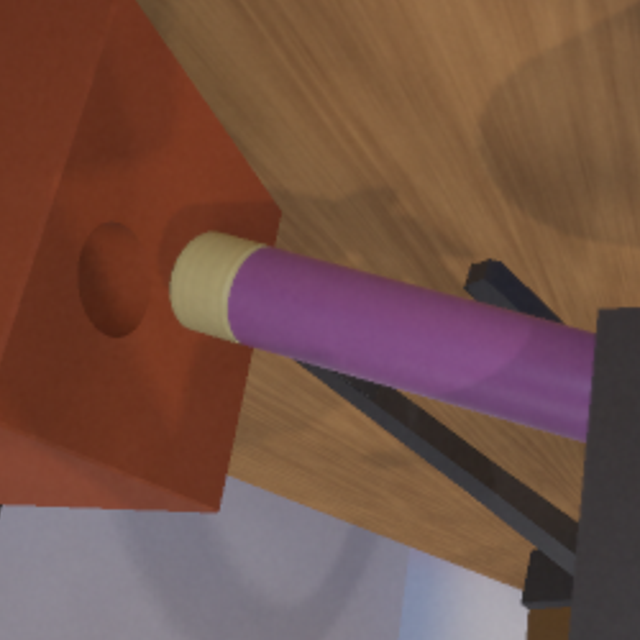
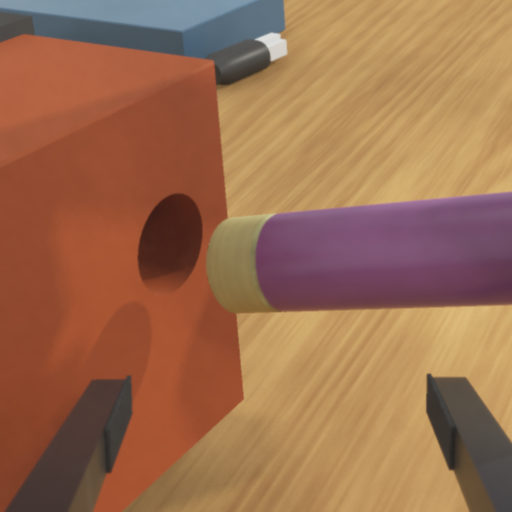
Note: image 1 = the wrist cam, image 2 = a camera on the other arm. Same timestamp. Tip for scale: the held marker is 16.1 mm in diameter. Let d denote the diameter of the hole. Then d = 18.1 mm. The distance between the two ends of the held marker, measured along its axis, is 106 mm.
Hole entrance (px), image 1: [116, 280]
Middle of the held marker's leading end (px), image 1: [202, 280]
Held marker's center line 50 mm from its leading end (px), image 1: [497, 362]
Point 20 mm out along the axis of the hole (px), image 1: [244, 285]
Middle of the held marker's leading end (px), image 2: [231, 265]
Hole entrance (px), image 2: [171, 244]
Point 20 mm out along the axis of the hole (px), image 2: [267, 268]
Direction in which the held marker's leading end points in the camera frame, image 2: [-0.83, 0.06, 0.55]
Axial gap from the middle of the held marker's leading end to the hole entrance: 0.0130 m
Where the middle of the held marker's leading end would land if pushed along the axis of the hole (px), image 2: [170, 250]
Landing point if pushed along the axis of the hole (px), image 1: [119, 276]
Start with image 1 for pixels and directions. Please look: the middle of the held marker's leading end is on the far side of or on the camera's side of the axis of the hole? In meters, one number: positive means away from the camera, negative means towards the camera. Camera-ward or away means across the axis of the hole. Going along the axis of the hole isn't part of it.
+0.0008
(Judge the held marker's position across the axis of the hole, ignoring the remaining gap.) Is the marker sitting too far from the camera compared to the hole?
Yes
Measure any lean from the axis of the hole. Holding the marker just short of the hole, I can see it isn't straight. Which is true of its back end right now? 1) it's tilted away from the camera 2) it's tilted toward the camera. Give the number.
2
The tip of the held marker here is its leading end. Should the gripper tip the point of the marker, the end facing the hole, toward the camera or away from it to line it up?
Toward the camera
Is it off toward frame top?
Yes
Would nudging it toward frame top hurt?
Yes
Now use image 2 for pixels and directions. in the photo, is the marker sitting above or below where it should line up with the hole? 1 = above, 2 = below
2
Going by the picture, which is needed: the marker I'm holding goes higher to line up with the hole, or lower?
higher
